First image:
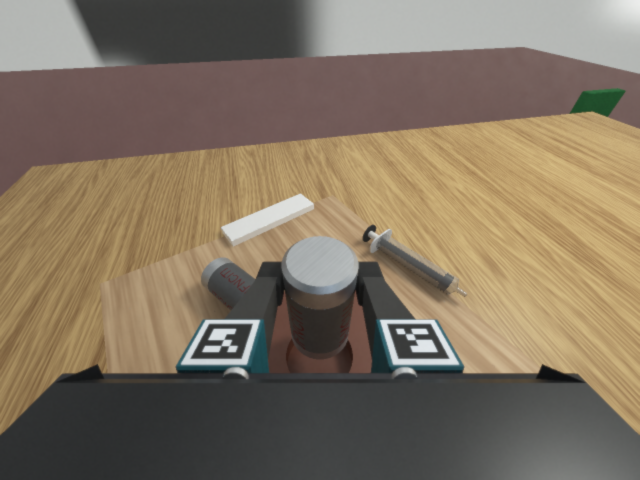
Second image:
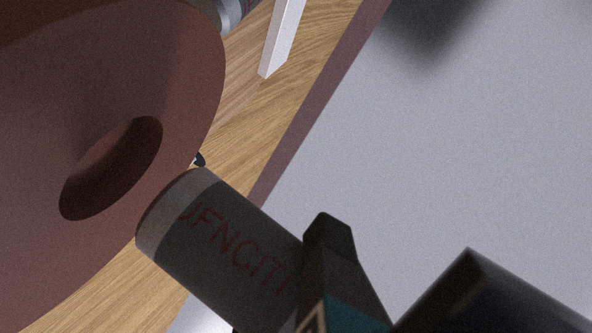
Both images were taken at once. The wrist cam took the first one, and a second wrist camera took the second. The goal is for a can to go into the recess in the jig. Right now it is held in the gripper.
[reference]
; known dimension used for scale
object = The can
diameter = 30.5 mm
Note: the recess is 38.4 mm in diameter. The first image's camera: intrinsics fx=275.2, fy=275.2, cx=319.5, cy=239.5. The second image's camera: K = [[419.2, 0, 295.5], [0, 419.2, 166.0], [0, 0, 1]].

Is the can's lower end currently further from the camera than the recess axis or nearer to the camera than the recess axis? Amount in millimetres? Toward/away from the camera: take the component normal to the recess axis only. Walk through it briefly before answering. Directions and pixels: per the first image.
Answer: The first image: leading end at [319, 332], recess at [319, 353]
The second image: leading end at [169, 203], recess at [116, 169]
Let g be the gap along the axis, d the offset away from the first image's camera, and s the offset to the right in the first image
s ≈ 0.2 mm
In the first image it looks 10.5 mm out along the axis: 0.41 g + 0.91 d = 10.5
In the second image it looks 17.7 mm out along the axis: 0.91 g + 0.34 d + 0.23 s = 17.7
Solving: g = 18.1 mm, d = 3.4 mm
Answer: 3.4 mm further
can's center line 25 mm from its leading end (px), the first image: [319, 306]
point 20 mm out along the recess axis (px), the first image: [319, 337]
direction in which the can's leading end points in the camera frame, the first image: [0.00, 0.72, 0.69]
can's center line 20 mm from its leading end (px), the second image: [220, 245]
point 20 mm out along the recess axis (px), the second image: [167, 210]
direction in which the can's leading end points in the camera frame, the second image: [-0.79, -0.60, 0.12]
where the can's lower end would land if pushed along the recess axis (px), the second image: [123, 167]
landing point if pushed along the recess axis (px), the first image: [319, 348]
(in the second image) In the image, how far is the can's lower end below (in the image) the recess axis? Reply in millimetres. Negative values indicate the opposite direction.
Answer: -1.7
